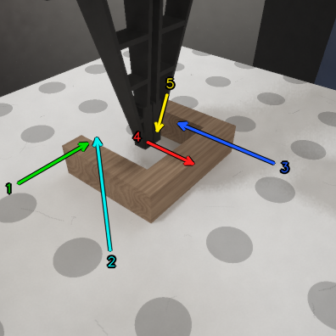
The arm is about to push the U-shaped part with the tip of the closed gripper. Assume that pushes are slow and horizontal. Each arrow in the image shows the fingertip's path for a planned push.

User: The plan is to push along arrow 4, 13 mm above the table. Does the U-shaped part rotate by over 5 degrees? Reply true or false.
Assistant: false
